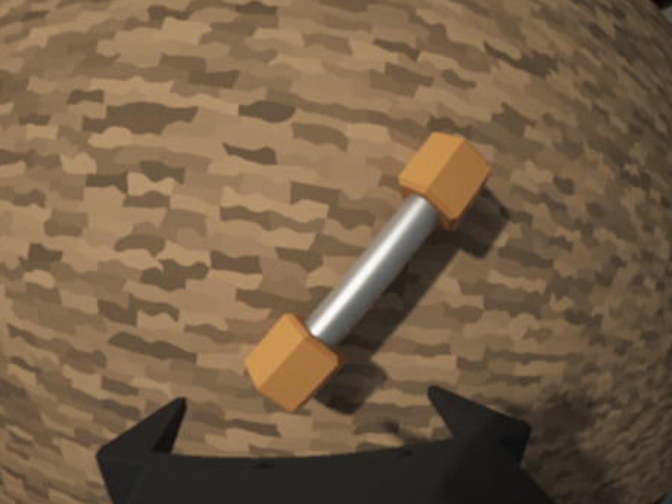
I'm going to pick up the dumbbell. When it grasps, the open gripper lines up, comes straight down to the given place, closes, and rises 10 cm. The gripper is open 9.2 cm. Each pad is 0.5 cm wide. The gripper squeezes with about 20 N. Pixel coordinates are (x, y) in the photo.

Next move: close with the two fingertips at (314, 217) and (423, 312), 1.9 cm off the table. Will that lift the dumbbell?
Yes
